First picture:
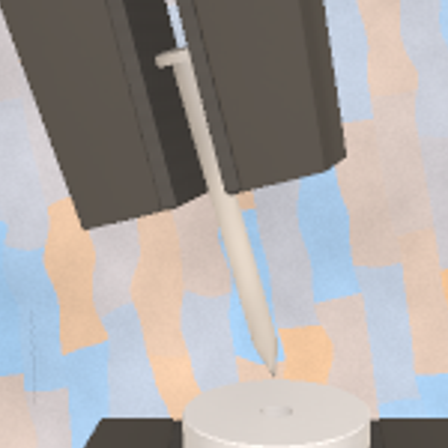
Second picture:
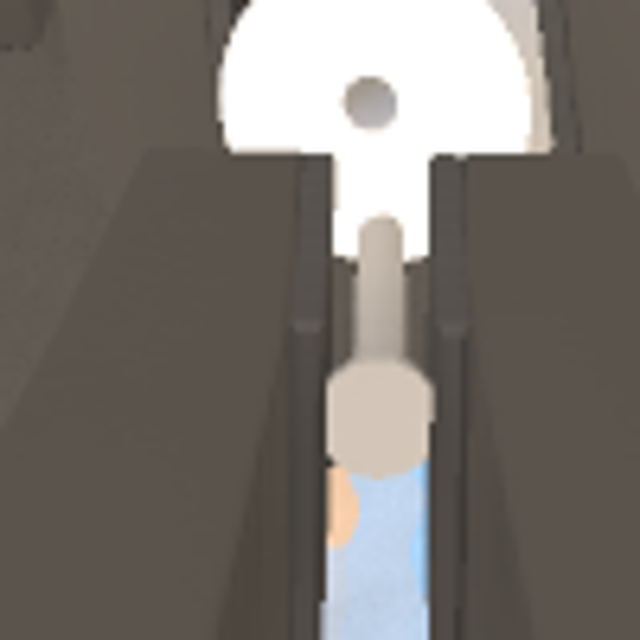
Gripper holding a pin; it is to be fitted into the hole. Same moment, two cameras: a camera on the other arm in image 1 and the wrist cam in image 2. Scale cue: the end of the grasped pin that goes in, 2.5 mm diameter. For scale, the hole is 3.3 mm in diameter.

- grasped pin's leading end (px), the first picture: (275, 376)
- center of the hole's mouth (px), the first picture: (277, 411)
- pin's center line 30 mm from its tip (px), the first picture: (193, 90)
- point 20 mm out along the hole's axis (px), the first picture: (277, 211)
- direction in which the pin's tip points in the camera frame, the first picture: [0.27, 0.93, 0.25]
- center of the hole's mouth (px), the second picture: (370, 103)
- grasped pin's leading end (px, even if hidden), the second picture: (381, 218)
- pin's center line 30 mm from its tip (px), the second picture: (379, 390)
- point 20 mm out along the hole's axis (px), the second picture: (263, 195)
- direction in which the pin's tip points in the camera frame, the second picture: [0.00, -0.17, 0.98]
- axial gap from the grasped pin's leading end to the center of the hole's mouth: 1.4 mm
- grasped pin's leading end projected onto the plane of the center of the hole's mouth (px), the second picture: (388, 211)
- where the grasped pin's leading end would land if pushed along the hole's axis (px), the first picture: (275, 389)

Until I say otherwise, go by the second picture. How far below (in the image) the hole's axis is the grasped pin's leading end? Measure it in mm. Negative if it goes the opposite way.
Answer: 6.3

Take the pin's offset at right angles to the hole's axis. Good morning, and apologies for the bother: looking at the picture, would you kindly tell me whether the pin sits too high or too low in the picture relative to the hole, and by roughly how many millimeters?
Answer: Too low, by 6.3 mm

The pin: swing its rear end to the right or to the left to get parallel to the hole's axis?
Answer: left
